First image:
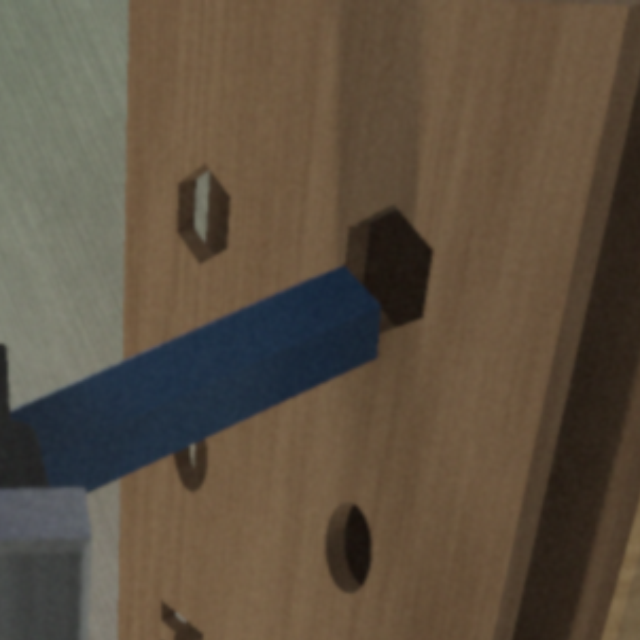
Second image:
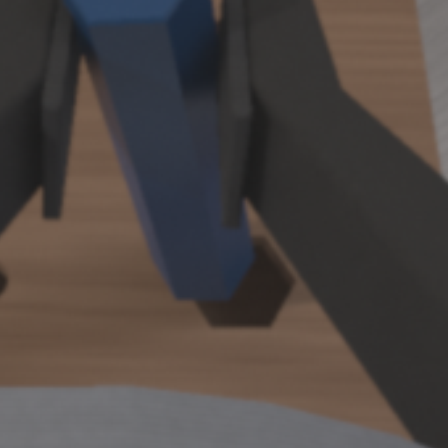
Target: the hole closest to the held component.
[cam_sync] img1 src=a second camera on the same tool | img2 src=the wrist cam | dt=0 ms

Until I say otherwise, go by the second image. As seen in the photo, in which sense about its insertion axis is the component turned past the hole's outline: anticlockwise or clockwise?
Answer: clockwise
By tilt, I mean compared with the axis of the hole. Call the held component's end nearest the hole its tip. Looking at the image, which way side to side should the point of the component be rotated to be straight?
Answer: Left
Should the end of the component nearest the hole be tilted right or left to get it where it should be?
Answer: left
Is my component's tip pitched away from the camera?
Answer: Yes.
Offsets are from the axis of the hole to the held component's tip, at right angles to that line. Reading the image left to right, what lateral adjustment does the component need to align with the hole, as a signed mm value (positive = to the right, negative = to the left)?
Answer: +7 mm
